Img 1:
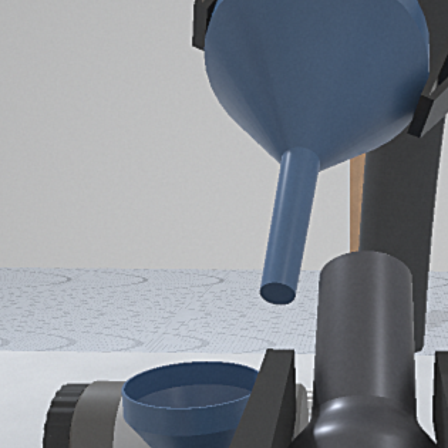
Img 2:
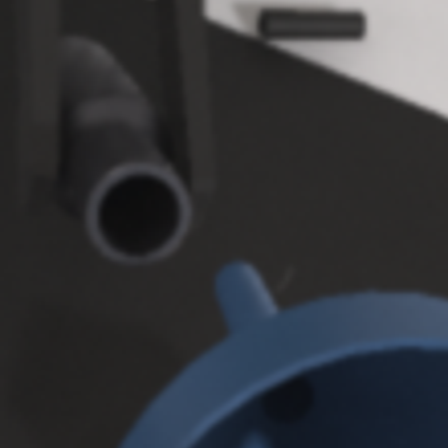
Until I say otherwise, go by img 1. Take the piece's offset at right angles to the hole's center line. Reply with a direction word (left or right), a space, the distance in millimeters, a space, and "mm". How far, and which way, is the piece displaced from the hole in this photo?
left 15.0 mm
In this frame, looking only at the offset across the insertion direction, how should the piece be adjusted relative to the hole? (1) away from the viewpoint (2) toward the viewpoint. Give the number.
2
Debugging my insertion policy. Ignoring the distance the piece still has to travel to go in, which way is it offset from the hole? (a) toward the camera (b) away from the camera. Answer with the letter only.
b
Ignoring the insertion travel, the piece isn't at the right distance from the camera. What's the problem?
It's too far from the camera.
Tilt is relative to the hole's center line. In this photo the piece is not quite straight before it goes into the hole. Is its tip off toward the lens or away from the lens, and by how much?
Toward the lens, 3°
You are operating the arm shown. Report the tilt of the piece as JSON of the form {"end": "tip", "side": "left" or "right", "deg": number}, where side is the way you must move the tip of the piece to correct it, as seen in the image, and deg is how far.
{"end": "tip", "side": "right", "deg": 3}
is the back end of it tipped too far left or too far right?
right
